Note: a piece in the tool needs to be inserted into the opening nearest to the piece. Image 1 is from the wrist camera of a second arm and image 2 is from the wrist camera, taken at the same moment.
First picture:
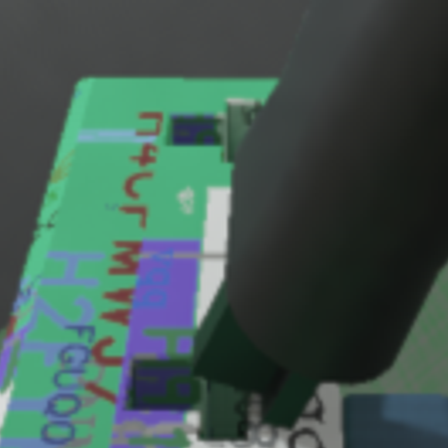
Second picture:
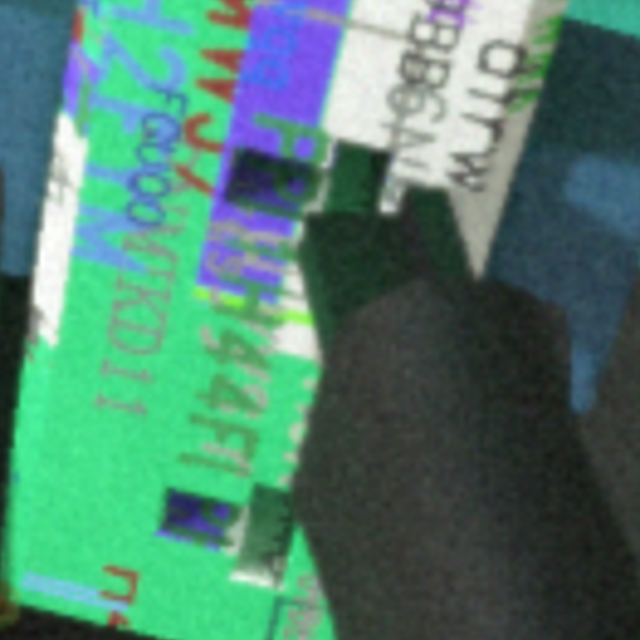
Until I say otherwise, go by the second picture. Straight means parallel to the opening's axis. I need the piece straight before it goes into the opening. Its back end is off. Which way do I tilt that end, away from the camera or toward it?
Toward the camera.
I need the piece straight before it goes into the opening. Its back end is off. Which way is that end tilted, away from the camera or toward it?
Away from the camera.
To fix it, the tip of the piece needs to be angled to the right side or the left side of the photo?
It needs to be angled to the right side.
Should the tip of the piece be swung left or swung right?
It should be swung right.
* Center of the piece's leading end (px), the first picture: [241, 370]
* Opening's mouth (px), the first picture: [190, 383]
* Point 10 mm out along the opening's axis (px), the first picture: [187, 286]
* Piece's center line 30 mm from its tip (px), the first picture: [404, 79]
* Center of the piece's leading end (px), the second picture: [364, 231]
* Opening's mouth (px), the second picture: [306, 196]
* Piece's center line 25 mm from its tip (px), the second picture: [463, 568]
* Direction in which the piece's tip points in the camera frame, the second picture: [-0.31, -0.75, 0.59]
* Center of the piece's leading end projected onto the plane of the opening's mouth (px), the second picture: [368, 214]
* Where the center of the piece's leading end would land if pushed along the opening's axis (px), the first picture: [241, 385]
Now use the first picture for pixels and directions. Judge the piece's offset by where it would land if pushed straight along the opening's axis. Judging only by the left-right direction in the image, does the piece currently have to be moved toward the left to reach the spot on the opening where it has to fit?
Yes
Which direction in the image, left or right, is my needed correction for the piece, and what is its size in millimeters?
Left, 4 mm
